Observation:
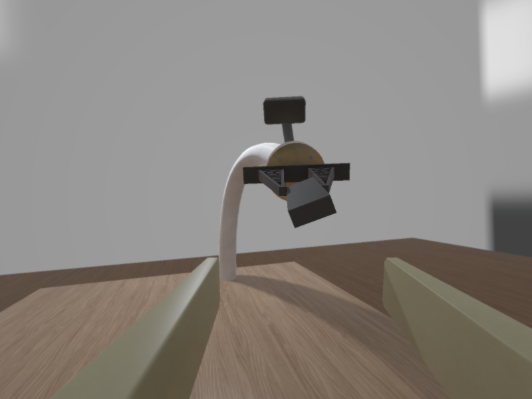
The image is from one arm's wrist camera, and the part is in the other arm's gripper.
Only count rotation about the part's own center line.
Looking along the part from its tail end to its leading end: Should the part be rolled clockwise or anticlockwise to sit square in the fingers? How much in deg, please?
anticlockwise, 19.5°
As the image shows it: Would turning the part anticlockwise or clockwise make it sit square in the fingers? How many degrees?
clockwise, 19.5°
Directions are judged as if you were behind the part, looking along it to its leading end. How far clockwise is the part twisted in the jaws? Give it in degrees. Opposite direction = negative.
19.5
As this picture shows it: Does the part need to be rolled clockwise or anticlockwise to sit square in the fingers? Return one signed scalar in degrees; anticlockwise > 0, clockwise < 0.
-19.5
